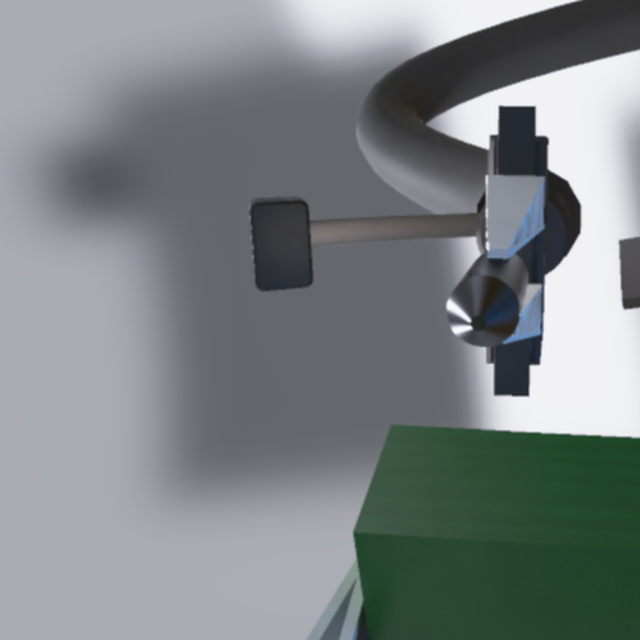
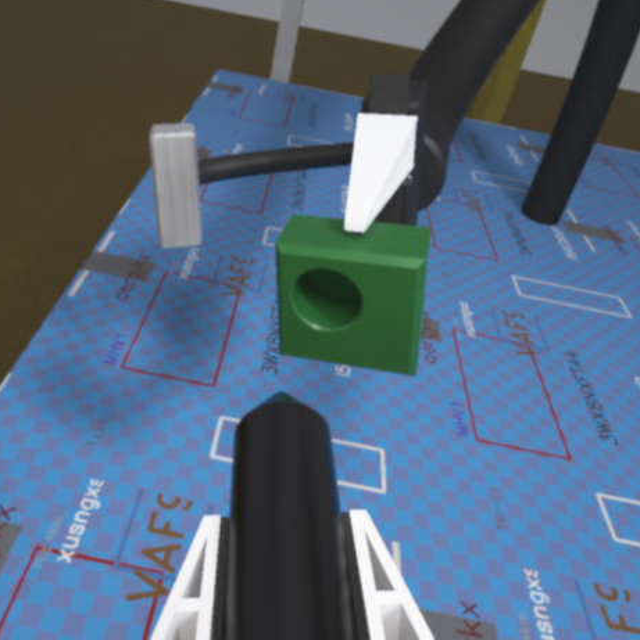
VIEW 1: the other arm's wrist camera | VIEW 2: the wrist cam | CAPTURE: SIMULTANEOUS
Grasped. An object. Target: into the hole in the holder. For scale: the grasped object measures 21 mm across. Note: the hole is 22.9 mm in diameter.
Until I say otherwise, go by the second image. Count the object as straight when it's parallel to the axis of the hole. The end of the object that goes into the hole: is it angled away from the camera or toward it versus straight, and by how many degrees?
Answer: Away from the camera, 6°
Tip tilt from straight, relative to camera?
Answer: 6° away from the camera.
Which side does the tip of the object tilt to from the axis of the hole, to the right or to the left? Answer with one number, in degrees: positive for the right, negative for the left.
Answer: -17
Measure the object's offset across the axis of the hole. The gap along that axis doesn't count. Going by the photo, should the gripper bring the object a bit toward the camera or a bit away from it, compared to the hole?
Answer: A bit away from the camera, 12 mm.
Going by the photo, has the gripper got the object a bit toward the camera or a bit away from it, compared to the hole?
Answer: A bit toward the camera, 12 mm.
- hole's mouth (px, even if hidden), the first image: [500, 495]
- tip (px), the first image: [478, 323]
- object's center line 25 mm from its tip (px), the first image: [488, 301]
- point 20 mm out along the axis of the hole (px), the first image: [509, 421]
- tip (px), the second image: [280, 398]
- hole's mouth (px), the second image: [325, 300]
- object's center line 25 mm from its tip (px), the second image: [284, 486]
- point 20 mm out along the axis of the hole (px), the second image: [311, 336]
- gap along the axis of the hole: 60 mm
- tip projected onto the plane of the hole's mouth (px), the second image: [333, 270]
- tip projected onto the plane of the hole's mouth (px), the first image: [436, 501]
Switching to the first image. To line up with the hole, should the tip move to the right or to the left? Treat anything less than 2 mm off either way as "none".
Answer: right
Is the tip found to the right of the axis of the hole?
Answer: no
